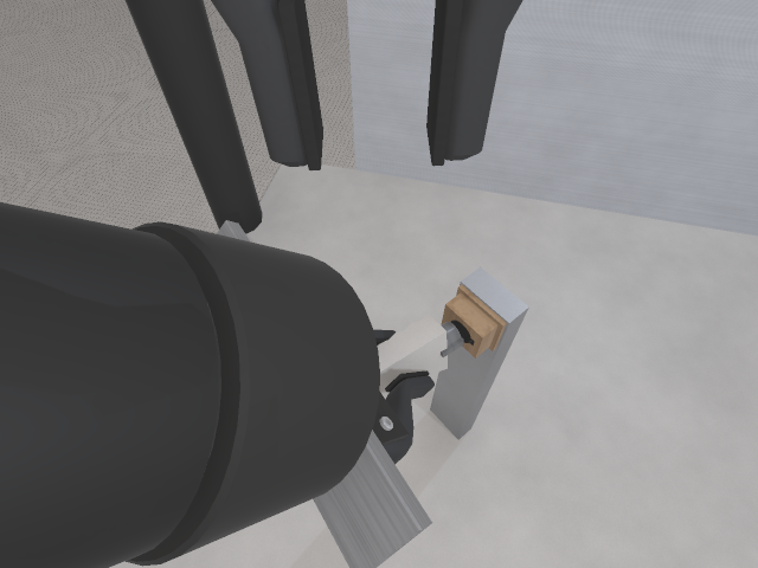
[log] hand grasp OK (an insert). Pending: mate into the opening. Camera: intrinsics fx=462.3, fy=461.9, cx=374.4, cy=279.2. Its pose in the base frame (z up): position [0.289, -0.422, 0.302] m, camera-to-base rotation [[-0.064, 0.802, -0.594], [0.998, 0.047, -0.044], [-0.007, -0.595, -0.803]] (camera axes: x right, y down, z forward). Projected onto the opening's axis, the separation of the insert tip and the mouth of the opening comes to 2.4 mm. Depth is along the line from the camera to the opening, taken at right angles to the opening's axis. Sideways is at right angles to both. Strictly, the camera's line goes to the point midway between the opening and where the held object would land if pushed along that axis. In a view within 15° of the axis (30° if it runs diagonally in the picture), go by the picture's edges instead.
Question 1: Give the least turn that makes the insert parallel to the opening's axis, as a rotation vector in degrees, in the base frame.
[0, 0, 6]
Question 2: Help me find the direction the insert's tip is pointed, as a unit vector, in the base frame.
[-0.60, 0.80, 0.01]
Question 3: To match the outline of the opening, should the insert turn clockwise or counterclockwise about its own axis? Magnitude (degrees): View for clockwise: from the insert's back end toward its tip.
clockwise, 12°
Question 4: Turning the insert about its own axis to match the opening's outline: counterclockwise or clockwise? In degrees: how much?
clockwise, 12°
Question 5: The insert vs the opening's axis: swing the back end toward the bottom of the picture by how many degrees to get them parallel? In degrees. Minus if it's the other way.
6
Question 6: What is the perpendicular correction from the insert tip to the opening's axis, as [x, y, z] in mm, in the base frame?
[1.2, 1.2, 0.0]
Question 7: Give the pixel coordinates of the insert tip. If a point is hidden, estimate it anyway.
(453, 332)
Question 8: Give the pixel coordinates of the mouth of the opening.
(460, 331)
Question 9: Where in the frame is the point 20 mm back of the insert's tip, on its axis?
(414, 356)
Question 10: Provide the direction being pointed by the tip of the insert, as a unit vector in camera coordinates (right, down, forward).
[0.83, -0.45, 0.32]
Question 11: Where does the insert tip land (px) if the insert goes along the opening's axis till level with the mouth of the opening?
(457, 328)
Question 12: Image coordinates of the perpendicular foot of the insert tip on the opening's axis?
(456, 334)
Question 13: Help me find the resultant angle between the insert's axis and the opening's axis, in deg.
6°
